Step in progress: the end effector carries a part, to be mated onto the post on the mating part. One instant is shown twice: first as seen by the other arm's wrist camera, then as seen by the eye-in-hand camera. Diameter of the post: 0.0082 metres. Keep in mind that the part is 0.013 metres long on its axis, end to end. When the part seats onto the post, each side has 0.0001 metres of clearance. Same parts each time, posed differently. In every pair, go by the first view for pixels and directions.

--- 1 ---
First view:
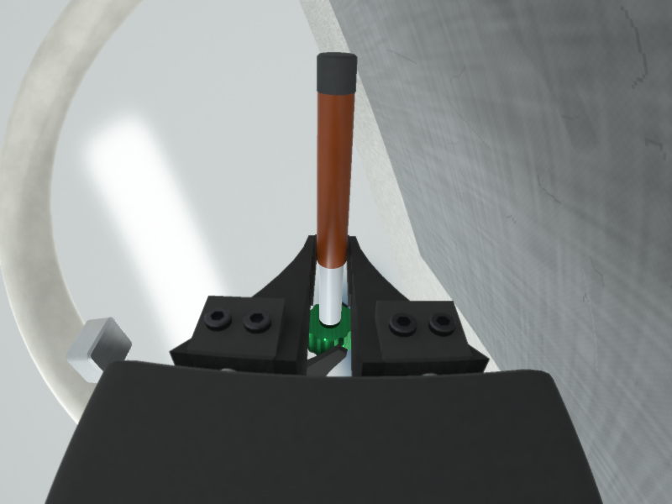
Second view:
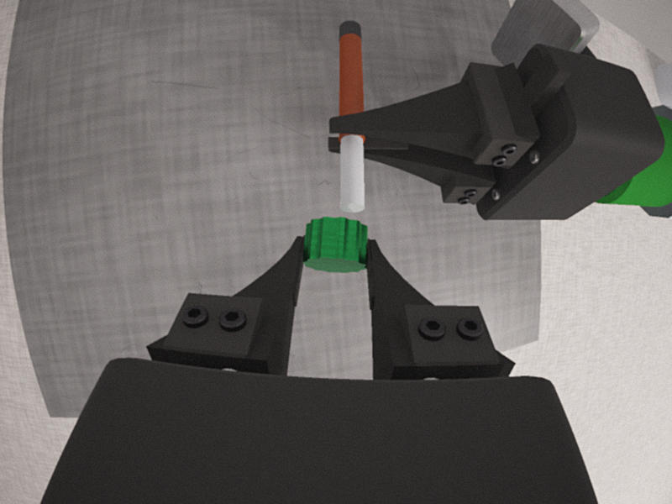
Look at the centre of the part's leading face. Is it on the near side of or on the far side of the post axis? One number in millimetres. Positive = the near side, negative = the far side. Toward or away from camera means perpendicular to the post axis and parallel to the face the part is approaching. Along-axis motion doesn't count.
-5
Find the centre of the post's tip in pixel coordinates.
[330, 317]

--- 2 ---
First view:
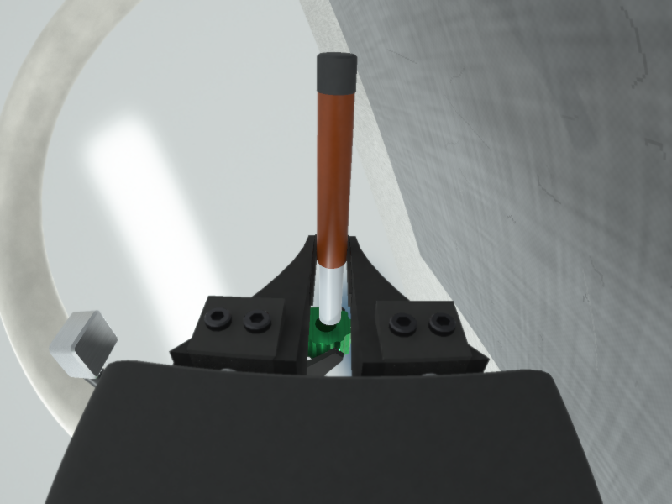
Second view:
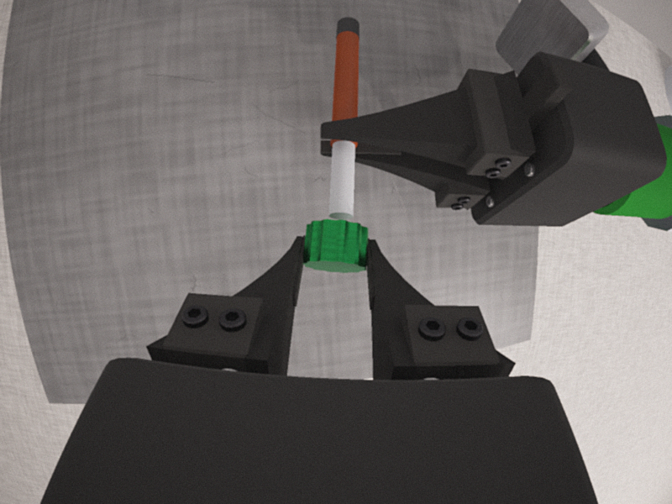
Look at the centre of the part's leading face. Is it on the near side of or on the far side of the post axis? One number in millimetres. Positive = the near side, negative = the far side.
-1
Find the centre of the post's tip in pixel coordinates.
[330, 317]
